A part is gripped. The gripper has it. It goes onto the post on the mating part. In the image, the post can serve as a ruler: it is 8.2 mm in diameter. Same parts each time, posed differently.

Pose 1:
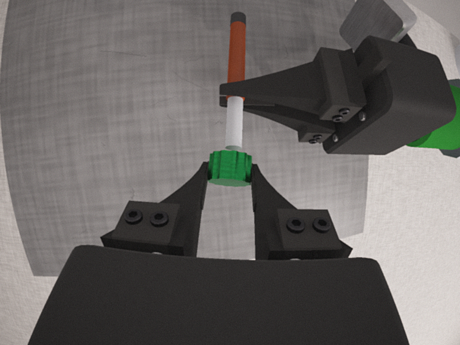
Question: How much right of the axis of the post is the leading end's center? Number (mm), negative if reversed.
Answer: -1
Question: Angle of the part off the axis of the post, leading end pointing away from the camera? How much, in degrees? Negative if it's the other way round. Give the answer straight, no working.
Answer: 0
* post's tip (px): (233, 147)
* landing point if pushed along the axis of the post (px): (231, 146)

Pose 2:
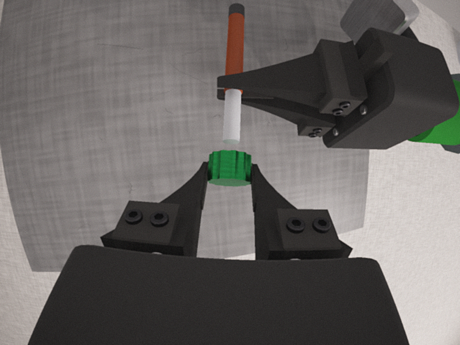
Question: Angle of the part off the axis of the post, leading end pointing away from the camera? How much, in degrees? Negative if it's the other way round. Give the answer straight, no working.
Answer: +2
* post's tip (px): (231, 141)
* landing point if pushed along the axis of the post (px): (231, 142)

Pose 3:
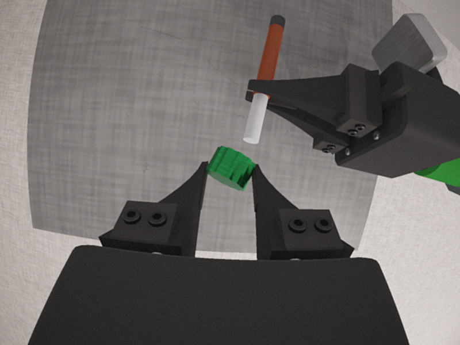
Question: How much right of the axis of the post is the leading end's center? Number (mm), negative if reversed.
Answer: -5
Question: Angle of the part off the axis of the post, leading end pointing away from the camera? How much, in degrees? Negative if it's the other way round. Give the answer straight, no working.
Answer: +1
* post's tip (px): (250, 140)
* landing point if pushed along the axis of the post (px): (242, 133)

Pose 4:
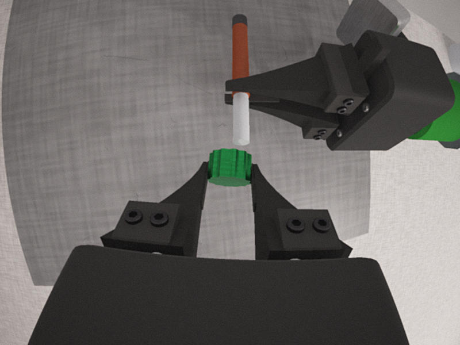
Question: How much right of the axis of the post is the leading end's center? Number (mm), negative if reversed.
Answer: -5
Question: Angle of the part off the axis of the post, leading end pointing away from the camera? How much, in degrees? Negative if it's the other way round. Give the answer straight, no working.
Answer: 0
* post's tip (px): (241, 142)
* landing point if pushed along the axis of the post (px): (231, 141)

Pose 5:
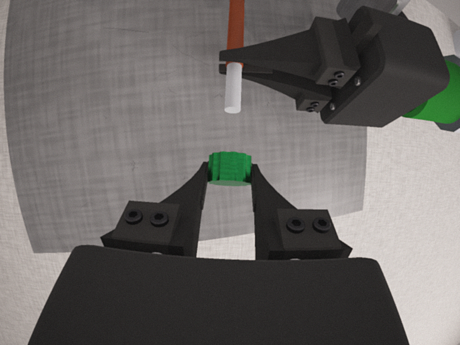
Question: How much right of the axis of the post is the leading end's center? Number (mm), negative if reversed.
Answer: 0
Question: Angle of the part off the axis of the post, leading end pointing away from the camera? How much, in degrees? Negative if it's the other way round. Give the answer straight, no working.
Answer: 0
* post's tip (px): (232, 110)
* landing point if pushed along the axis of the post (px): (232, 110)

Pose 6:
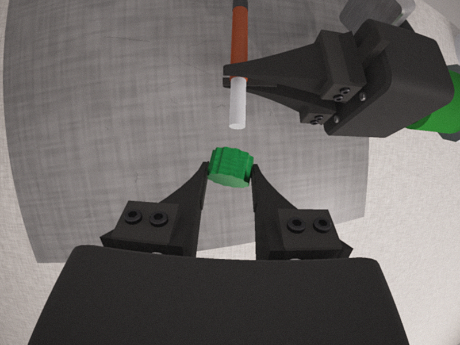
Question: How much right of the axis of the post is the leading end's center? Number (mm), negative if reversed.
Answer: -1
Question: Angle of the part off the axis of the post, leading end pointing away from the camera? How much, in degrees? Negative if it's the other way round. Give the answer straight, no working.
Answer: +7
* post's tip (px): (237, 126)
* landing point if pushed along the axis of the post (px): (234, 125)

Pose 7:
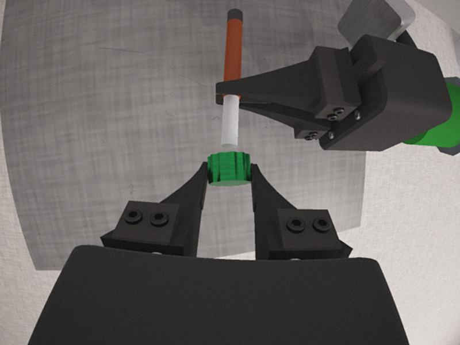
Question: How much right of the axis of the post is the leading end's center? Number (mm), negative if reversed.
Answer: 0
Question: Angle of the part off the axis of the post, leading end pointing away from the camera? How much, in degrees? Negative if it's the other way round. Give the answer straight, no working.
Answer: 0
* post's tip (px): (229, 145)
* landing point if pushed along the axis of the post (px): (229, 143)

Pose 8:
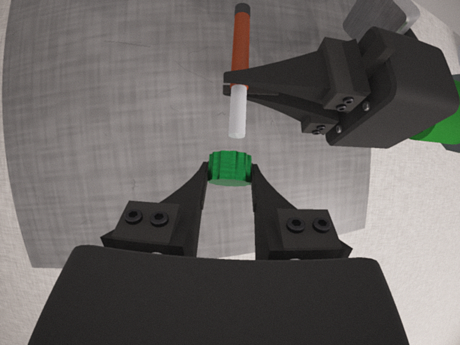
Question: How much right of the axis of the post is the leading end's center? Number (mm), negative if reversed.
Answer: -2
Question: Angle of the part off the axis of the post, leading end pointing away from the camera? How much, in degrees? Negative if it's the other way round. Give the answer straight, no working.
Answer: 0
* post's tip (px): (236, 135)
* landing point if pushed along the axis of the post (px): (231, 136)
